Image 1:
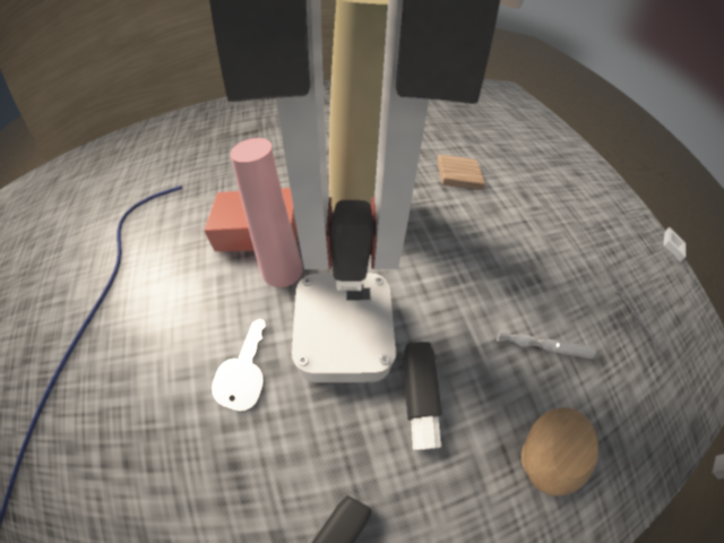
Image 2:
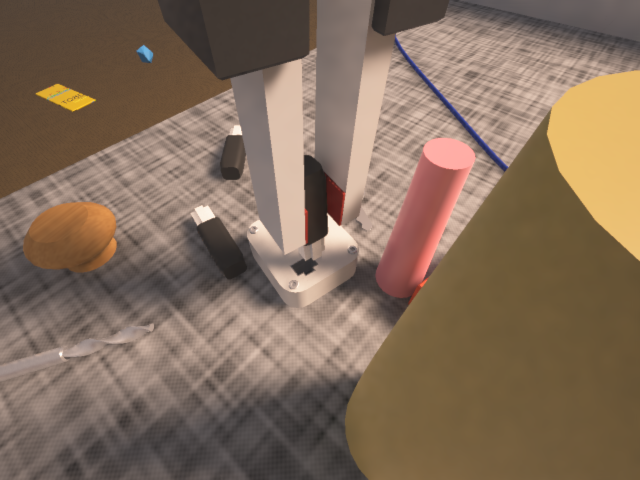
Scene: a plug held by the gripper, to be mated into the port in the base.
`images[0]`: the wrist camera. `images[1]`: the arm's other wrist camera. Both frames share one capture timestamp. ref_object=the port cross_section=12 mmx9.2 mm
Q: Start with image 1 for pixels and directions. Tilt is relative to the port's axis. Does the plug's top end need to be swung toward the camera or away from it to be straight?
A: The top end needs to be swung away from the camera.
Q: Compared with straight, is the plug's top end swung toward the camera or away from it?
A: The top end is swung toward the camera.
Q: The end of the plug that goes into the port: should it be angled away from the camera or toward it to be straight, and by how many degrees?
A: Toward the camera, 3°
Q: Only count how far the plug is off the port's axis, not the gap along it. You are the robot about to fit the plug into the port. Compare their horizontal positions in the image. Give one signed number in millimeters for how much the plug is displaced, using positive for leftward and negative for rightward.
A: +5.0 mm
